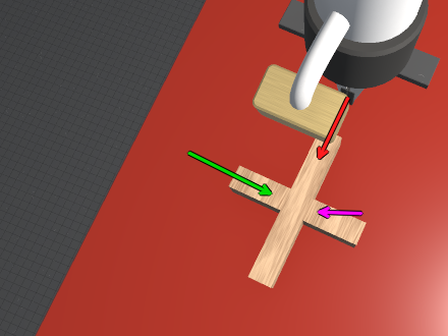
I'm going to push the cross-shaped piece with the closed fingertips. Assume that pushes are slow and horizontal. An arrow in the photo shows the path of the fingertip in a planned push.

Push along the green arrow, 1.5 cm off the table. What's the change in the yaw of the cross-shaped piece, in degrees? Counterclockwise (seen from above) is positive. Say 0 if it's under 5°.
0

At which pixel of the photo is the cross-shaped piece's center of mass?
(297, 207)

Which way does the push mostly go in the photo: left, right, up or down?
right

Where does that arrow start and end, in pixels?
From (189, 153) to (269, 193)
